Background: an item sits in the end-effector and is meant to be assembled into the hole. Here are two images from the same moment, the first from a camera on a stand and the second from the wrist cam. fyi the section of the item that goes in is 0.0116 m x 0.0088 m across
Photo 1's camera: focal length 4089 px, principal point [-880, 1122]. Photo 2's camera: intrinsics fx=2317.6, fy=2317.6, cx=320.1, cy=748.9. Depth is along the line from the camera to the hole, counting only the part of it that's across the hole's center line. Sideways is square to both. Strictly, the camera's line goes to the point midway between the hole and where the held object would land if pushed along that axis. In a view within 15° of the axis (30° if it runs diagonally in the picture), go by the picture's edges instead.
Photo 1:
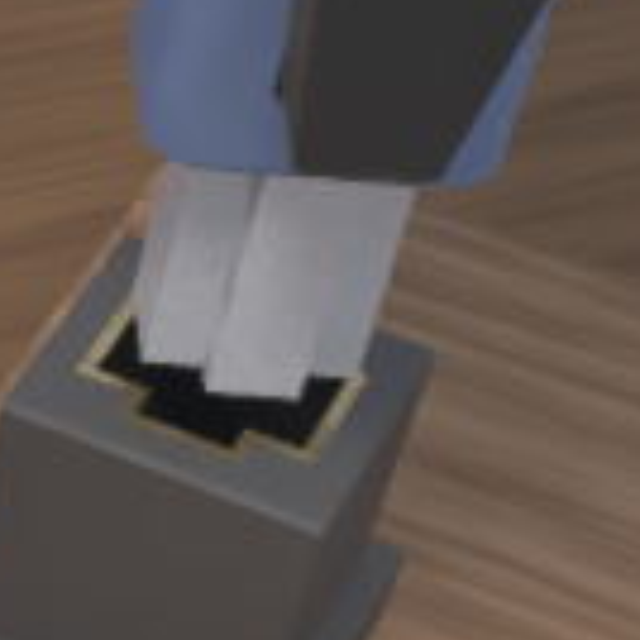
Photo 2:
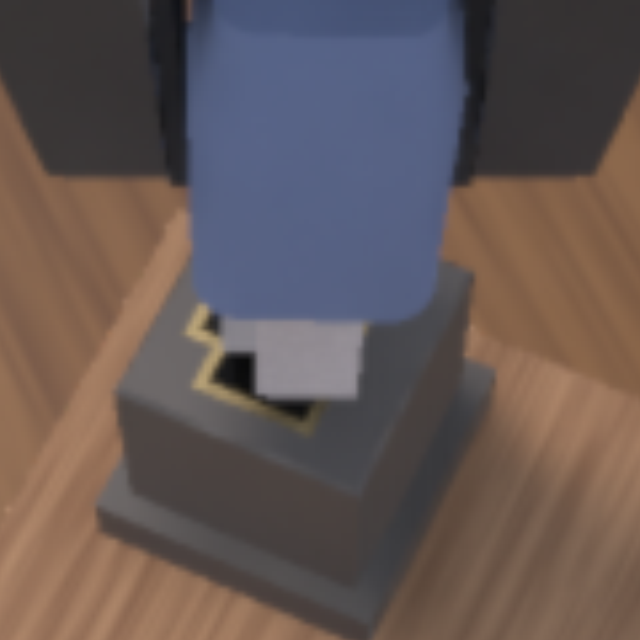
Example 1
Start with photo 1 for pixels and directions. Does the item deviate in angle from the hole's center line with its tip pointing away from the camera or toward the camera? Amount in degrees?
toward, 2 deg

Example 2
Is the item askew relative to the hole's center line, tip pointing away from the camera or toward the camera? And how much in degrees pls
toward, 2 deg

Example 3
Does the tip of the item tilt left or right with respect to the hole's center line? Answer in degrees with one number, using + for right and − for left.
1

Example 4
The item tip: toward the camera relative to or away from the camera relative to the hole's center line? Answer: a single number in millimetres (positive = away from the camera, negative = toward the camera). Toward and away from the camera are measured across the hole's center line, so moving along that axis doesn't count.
0.8

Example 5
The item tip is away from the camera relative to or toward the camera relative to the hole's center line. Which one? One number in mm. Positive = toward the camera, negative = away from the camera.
-0.8

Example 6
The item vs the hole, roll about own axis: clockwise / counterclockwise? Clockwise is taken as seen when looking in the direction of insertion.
counterclockwise

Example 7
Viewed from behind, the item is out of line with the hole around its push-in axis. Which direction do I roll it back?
Clockwise

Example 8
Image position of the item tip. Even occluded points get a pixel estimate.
[242, 336]

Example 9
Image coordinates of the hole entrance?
[222, 374]

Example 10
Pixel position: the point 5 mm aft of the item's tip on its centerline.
[264, 261]

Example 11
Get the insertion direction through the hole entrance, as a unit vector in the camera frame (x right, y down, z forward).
[-0.04, 0.64, 0.77]

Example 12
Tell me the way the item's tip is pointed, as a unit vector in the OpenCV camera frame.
[-0.03, 0.67, 0.75]

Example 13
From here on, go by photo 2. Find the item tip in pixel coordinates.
[305, 320]

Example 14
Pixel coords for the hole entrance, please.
[295, 328]

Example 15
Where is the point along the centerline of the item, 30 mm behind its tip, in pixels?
[323, 36]

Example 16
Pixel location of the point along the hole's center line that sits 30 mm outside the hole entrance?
[289, 57]

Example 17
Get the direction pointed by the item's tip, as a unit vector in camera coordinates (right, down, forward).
[-0.04, 0.34, 0.94]

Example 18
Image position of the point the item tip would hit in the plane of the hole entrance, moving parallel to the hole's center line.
[305, 337]

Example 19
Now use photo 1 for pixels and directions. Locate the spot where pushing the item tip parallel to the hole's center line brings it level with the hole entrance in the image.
[233, 367]
